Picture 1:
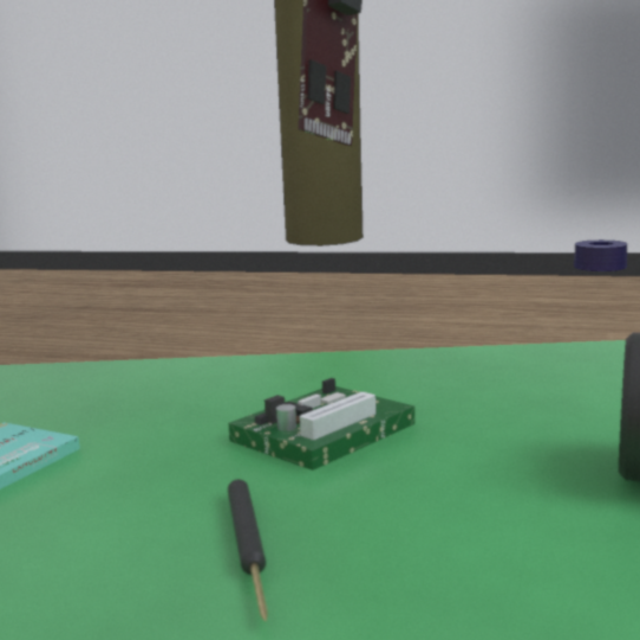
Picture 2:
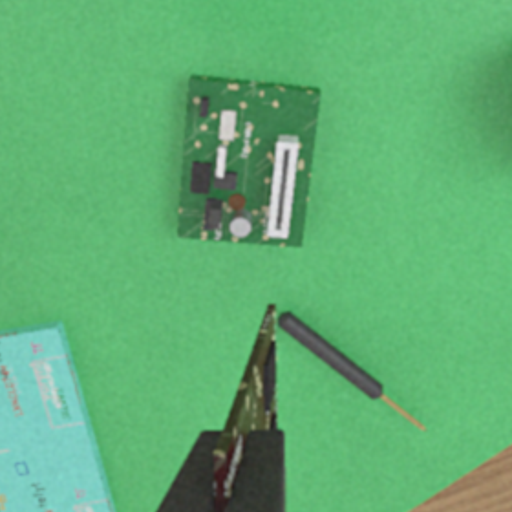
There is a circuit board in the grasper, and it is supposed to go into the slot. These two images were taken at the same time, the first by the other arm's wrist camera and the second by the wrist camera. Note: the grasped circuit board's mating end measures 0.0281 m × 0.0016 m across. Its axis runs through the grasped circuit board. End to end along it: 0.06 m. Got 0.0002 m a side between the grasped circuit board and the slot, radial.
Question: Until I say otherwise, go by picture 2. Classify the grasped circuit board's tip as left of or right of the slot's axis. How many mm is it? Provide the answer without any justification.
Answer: 0.5 mm left
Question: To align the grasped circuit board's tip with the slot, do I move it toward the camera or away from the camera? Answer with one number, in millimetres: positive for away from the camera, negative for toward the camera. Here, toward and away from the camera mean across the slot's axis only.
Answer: -0.7
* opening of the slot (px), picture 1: (338, 405)
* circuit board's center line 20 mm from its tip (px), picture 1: (328, 76)
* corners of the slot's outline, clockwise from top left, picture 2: (284, 149), (290, 149), (281, 231), (275, 230)
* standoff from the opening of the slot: 91.6 mm
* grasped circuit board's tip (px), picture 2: (273, 371)
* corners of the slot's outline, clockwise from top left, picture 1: (308, 415), (362, 394), (367, 395), (312, 417)
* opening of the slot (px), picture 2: (282, 190)
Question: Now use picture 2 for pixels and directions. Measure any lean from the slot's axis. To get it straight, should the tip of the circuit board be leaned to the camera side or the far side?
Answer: Lean it 13.7° to the camera side.
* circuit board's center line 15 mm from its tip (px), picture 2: (264, 404)
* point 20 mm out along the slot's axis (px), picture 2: (281, 217)
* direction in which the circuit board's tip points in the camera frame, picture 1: [-0.04, 1.00, 0.02]
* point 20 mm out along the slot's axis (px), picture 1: (336, 350)
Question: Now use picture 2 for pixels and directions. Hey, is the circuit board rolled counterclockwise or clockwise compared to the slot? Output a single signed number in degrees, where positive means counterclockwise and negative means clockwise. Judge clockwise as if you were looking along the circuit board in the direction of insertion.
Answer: 7.6
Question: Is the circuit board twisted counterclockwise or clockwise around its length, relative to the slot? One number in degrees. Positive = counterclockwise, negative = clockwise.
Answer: 7.6
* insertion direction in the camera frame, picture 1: [0.05, 0.97, 0.26]
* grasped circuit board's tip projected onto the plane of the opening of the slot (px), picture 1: (336, 405)
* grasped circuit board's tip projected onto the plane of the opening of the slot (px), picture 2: (280, 192)
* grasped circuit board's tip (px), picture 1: (326, 138)
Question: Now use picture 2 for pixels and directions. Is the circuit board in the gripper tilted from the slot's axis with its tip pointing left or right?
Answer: right
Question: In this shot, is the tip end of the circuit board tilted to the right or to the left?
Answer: It's tilted to the right.
